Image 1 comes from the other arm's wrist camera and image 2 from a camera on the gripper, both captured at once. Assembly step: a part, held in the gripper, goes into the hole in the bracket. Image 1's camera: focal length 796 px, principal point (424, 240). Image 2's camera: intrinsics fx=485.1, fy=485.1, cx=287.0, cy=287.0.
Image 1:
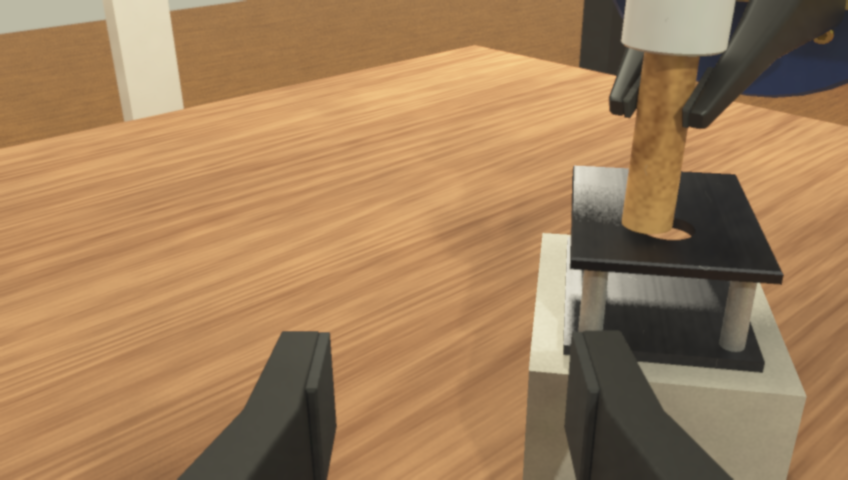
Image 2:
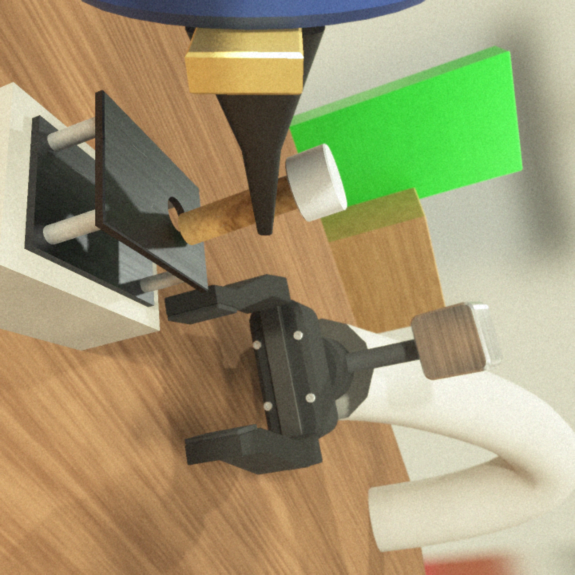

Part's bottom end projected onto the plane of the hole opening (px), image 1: (645, 231)

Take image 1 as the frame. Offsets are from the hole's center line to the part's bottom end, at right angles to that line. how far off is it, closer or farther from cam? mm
closer, 3 mm

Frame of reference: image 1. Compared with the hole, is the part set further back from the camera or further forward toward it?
Further forward
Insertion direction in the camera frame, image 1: [0.01, 0.90, 0.44]
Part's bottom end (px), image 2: (187, 229)
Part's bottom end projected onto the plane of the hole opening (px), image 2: (182, 230)
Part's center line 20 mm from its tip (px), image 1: (660, 131)

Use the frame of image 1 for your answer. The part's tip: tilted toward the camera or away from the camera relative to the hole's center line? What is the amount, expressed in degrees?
2 deg toward

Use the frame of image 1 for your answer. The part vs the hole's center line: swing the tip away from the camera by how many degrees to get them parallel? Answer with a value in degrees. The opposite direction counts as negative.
2
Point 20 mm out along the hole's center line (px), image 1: (679, 137)
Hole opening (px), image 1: (666, 227)
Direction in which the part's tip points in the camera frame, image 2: [-0.92, 0.28, 0.27]
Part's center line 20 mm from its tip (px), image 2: (245, 208)
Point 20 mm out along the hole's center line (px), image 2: (236, 196)
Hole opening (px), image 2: (177, 214)
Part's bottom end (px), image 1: (646, 224)

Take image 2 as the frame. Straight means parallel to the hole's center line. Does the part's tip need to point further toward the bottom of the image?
No
